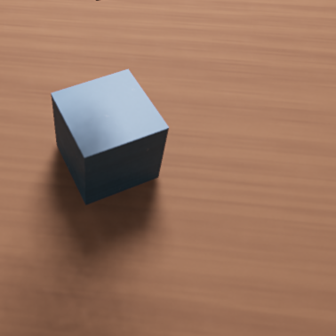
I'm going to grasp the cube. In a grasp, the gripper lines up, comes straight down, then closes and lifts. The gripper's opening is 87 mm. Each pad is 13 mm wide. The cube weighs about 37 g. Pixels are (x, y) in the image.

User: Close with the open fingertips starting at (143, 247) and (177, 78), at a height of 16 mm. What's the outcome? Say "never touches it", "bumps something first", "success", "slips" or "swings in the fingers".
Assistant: slips
